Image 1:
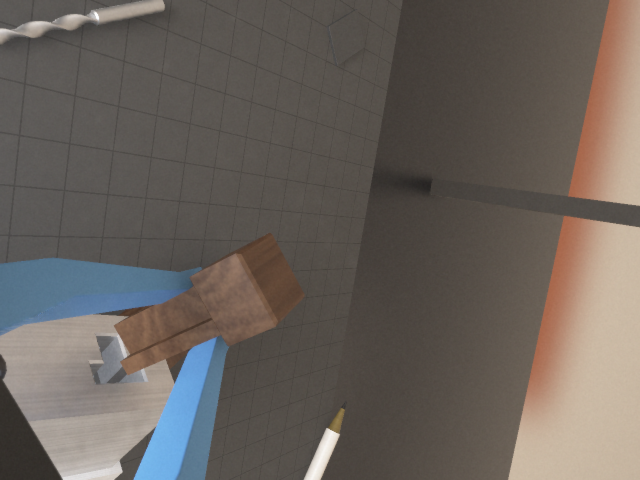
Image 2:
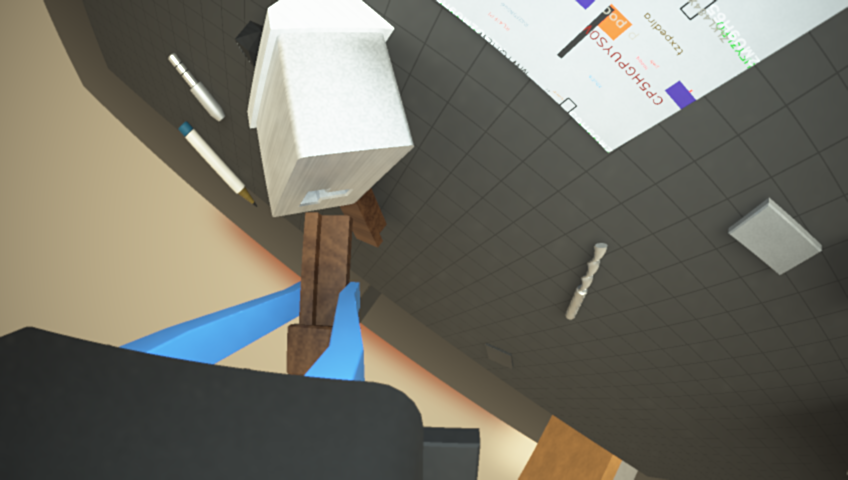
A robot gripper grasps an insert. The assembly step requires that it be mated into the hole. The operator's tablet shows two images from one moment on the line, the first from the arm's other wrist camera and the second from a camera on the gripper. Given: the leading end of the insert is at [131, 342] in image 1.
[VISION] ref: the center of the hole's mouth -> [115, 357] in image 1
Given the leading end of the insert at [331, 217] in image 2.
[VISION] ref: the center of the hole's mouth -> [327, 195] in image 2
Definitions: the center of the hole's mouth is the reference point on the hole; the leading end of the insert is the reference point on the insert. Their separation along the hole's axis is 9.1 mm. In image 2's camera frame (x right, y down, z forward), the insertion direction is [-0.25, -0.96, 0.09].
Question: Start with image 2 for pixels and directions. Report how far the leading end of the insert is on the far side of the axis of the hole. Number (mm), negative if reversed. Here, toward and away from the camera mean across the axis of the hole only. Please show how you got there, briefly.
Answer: Image 2: tip at [331, 217], hole at [327, 195]
Image 1: tip at [131, 342], hole at [115, 357]
Let g be the gap along the axis, d the offset away from image 2's camera, and s the offset to the right in image 2
s ≈ -0.3 mm
In image 2 it looks 9.1 mm out along the axis: 0.97 g + 0.24 d = 9.1
In image 1 it looks 7.2 mm out along the axis: 0.72 g + 0.64 d + 0.26 s = 7.2
Solving: g = 9.1 mm, d = 1.1 mm
Answer: 1.1
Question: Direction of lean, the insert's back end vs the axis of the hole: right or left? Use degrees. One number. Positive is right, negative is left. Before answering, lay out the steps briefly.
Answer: Tip at [331, 217]
50 mm back along its center line: [325, 336]
If it were straight, that would be at [360, 333]
The difference has a component of 34.8 px left
At about 2.4 px/mm, that's 34.8 / 2.4 = 14.5 mm
Its back end leans asin(14.5 / 50) = 17° that way, so its tip points right
Answer: -17
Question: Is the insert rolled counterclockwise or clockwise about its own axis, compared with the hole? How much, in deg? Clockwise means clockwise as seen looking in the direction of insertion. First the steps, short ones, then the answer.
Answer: Across its tip, its midline runs from [312, 216] to [351, 217]
Matched to the hole, that would run from [311, 214] to [351, 219]
So it's rolled about 30° counterclockwise
Answer: 30° counterclockwise
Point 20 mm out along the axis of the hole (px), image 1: [145, 325]
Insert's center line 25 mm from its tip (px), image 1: [181, 319]
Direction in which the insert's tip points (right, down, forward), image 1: [-0.82, 0.40, 0.40]
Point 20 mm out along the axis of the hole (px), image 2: [337, 241]
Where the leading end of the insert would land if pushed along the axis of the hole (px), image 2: [326, 196]
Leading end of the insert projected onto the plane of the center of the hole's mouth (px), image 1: [117, 357]
